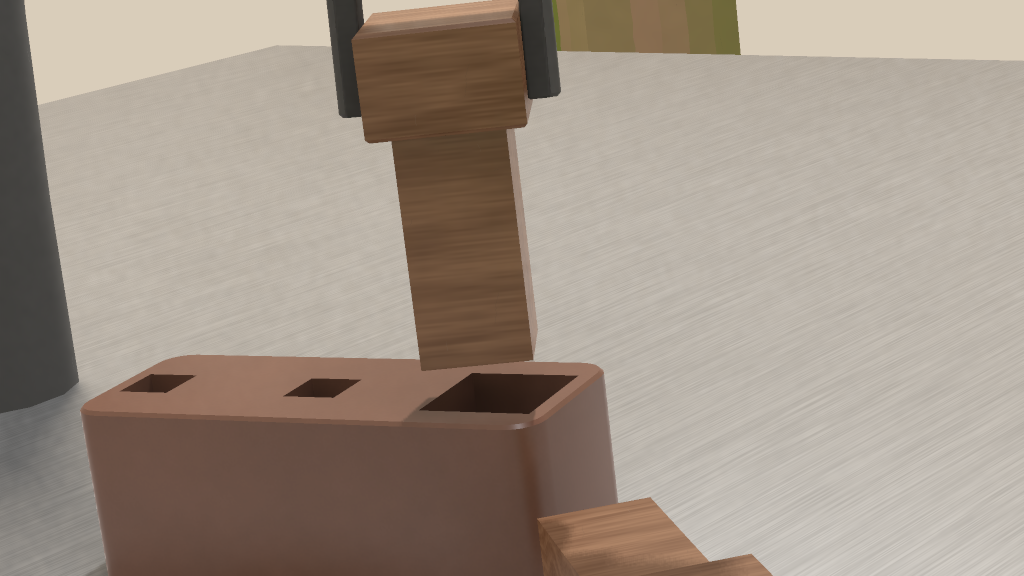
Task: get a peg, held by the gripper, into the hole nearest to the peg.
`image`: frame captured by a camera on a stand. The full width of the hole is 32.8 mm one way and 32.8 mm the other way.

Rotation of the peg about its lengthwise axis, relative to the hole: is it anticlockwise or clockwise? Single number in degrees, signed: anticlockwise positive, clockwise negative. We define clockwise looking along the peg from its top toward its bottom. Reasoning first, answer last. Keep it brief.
Across its bottom, its midline runs from [426, 355] to [535, 344]
Matched to the hole, that would run from [432, 348] to [530, 350]
So it's rolled about 22° anticlockwise
=> 22
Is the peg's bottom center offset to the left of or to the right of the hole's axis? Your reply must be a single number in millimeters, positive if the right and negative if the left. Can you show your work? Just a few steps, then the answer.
Bottom at [480, 349], hole at [499, 392]
Gap along the axis ≈ 14.2 mm
Pushed straight in, it lands at [487, 400]
Its miss has a component of 13.2 px to the left
Scale that way ≈ 3.71 px/mm
Offset = 13.2 / 3.71 = 3.6 mm
=> -3.6
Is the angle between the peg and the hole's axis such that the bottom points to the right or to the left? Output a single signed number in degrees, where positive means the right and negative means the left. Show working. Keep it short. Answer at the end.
Bottom at [480, 349]
50 mm back along its center line: [458, 167]
If it were straight, that would be at [458, 167]
The difference has a component of 0.0 px to the left
At about 3.83 px/mm, that's 0.0 / 3.83 = 0.0 mm
Its top leans asin(0.0 / 50) = 0° that way
=> 0
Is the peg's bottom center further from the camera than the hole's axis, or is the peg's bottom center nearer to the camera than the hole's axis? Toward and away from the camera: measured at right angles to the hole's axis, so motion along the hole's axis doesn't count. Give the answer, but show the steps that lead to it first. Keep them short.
Bottom at [480, 349], hole at [499, 392]
Gap along the axis ≈ 14.2 mm
Pushed straight in, it lands at [487, 400]
Its miss has a component of 6.1 px nearer to the camera
Scale that way ≈ 1.09 px/mm
Offset = 6.1 / 1.09 = 5.6 mm
=> nearer
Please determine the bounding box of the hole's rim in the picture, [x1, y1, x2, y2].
[418, 373, 578, 413]
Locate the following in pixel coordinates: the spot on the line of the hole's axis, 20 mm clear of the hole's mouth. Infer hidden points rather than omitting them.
[490, 322]
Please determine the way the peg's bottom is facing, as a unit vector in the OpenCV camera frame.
[0.12, 0.96, 0.25]
